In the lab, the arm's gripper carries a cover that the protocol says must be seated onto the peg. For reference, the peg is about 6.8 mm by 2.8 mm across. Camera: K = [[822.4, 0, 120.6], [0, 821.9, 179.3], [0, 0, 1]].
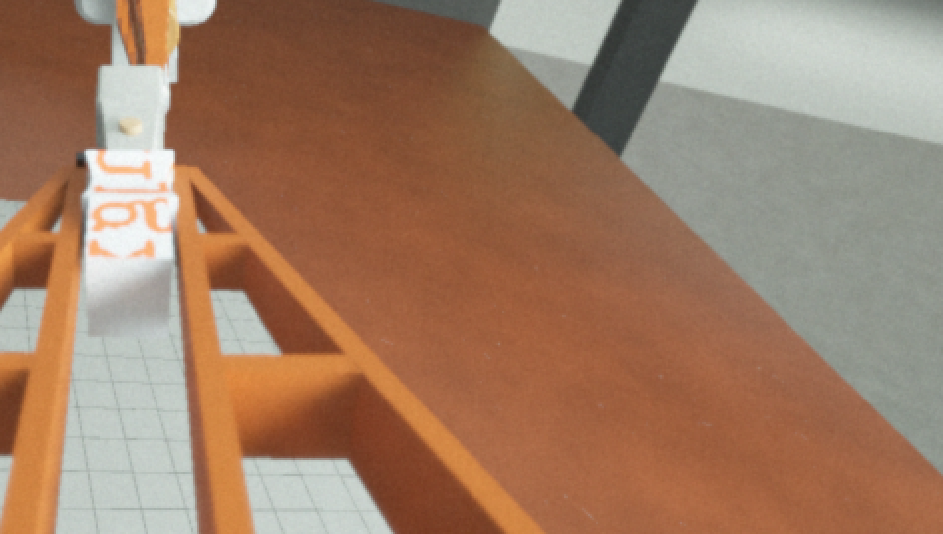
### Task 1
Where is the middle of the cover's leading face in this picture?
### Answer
(130, 103)
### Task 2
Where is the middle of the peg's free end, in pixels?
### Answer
(162, 102)
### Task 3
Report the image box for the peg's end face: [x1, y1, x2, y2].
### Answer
[159, 90, 166, 114]
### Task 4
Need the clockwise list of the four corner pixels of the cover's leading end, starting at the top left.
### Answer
(98, 65), (162, 65), (160, 139), (99, 138)
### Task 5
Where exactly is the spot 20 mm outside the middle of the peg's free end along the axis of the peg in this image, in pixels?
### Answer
(166, 156)
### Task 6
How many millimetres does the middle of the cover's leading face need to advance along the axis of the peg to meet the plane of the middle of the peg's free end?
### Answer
0.7 mm
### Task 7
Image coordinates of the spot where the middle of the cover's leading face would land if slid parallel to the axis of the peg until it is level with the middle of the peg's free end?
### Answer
(130, 101)
